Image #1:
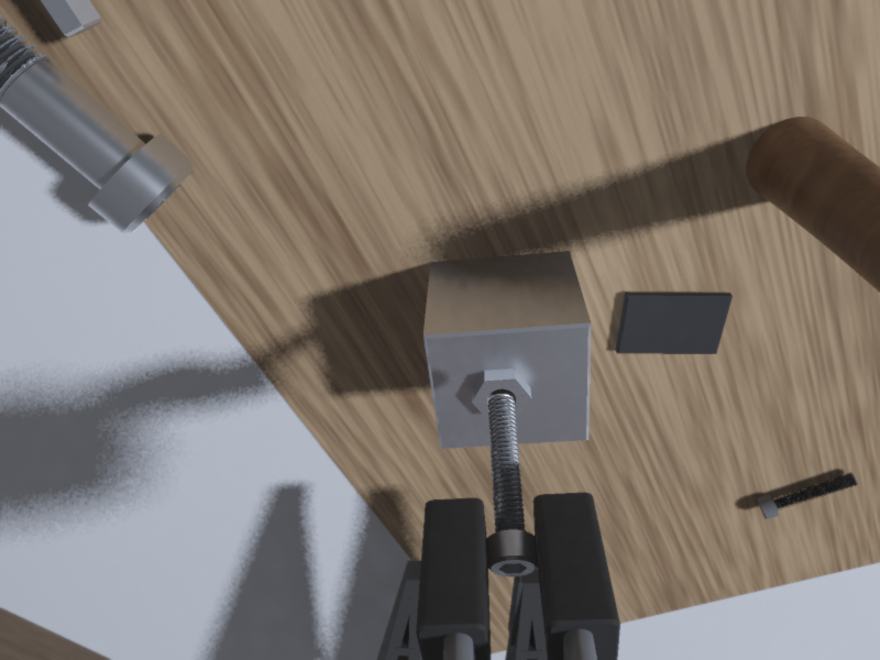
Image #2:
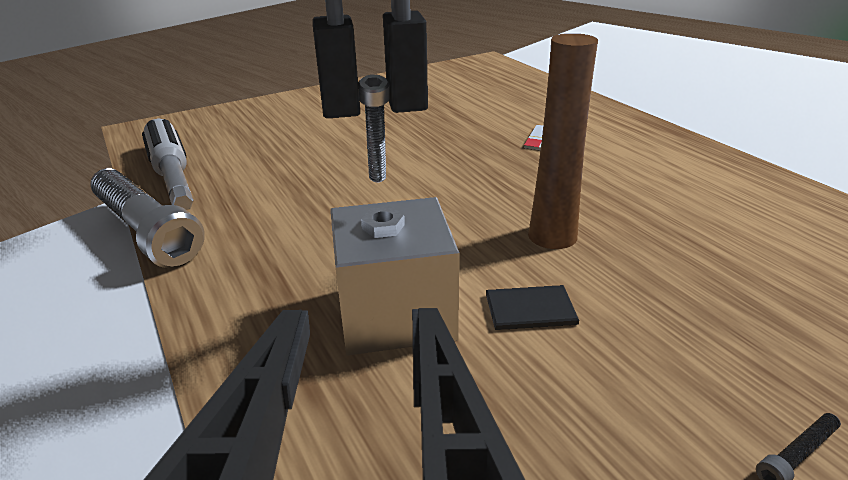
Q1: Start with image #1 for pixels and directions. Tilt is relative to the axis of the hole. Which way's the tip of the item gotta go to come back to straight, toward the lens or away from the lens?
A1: Away
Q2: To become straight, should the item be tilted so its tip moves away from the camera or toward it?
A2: It should be tilted so its tip moves away from the camera.
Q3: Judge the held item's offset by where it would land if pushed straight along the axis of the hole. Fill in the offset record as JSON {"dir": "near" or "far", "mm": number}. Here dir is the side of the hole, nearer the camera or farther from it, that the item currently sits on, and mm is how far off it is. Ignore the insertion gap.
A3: {"dir": "near", "mm": 8.8}
